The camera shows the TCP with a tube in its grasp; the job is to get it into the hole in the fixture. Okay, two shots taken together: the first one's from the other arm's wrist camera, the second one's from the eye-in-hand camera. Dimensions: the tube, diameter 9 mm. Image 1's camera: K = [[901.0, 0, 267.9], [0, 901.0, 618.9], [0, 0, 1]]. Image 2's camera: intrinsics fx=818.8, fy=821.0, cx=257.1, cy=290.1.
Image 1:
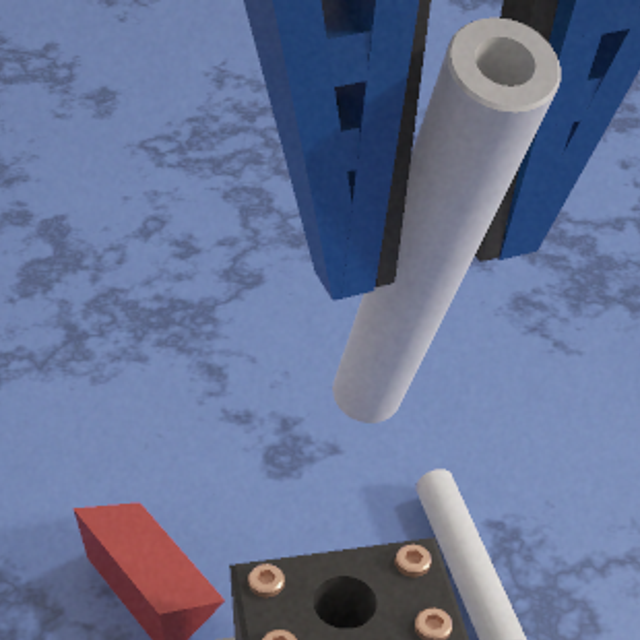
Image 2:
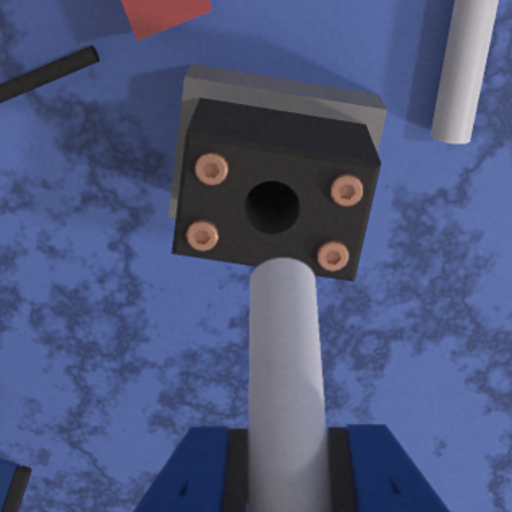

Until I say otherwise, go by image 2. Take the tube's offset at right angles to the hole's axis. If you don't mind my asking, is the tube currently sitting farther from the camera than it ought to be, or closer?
closer
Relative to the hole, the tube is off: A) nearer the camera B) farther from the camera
A
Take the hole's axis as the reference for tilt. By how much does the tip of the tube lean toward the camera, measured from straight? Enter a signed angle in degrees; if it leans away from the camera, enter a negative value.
18°
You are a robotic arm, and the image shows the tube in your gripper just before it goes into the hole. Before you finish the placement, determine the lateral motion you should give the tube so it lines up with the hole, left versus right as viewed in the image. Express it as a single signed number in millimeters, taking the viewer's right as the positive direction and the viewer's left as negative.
-2 mm
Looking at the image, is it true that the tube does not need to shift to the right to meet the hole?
Yes
